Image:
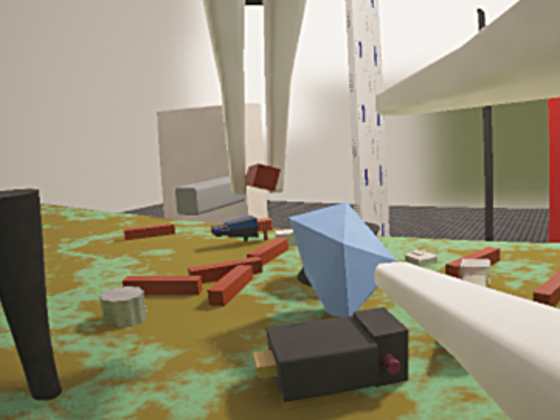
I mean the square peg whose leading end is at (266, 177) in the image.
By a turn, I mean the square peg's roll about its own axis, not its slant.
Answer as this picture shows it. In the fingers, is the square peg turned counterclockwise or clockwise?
clockwise
